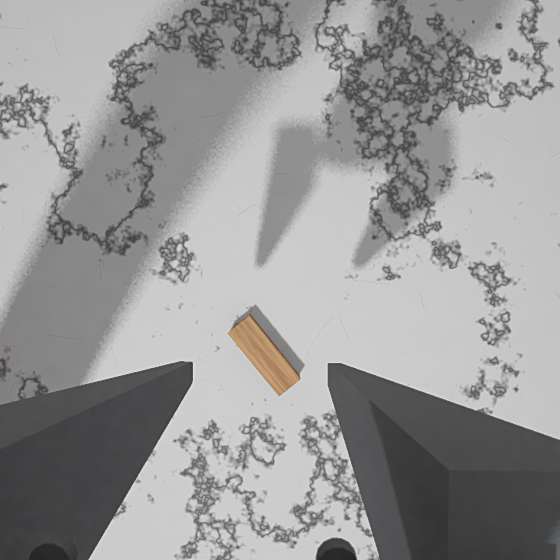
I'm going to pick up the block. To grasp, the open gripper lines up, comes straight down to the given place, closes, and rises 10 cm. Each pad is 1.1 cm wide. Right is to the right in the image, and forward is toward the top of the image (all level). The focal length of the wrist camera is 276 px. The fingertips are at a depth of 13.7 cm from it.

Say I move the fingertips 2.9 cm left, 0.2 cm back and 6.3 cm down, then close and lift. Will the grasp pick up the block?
No

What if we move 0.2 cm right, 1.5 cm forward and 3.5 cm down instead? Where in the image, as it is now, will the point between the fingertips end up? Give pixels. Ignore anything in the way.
[267, 328]

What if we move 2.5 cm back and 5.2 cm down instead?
[265, 382]

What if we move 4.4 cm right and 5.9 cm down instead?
[328, 343]

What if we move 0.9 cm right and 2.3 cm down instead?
[278, 358]

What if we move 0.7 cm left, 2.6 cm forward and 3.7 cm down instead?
[253, 311]

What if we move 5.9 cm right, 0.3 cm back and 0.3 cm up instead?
[380, 380]

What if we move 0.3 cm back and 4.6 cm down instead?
[265, 352]

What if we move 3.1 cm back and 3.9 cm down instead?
[264, 399]
